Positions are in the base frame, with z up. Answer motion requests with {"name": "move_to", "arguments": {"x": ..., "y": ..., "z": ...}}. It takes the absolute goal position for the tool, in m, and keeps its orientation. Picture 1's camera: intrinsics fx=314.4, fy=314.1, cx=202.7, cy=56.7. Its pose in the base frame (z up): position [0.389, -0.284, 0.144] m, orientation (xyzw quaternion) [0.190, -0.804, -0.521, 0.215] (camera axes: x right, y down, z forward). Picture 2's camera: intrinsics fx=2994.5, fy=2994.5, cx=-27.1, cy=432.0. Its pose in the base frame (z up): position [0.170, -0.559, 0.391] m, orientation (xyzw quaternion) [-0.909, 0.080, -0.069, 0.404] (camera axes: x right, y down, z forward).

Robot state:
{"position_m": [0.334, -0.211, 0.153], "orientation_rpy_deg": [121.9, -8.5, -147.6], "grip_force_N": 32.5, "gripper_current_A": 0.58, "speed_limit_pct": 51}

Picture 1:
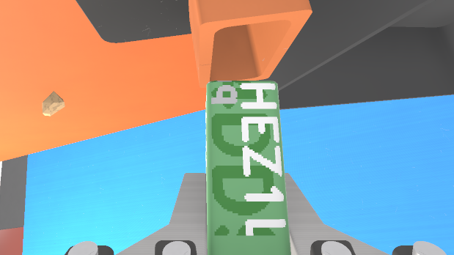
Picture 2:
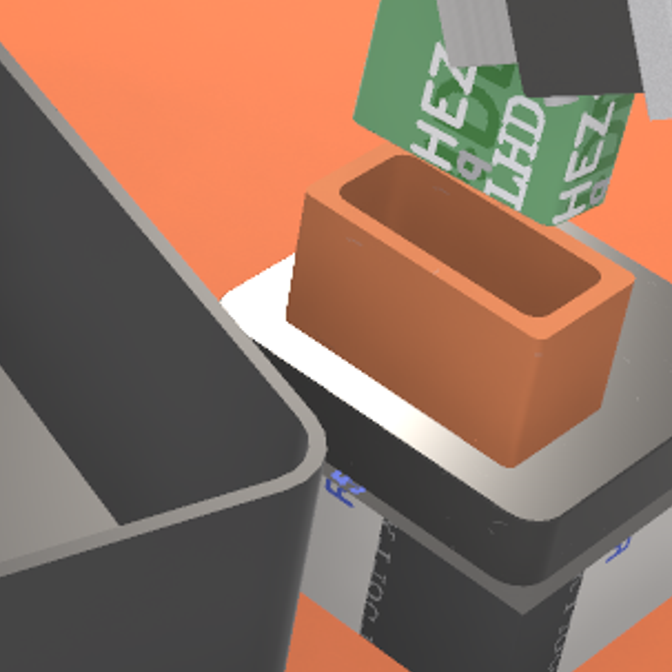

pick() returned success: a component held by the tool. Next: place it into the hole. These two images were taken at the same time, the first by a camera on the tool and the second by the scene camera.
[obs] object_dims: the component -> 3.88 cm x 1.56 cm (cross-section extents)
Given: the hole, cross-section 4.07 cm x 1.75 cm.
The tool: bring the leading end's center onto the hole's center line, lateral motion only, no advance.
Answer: {"name": "move_to", "arguments": {"x": 0.333, "y": -0.216, "z": 0.153}}
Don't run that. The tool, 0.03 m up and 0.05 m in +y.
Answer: {"name": "move_to", "arguments": {"x": 0.334, "y": -0.161, "z": 0.183}}
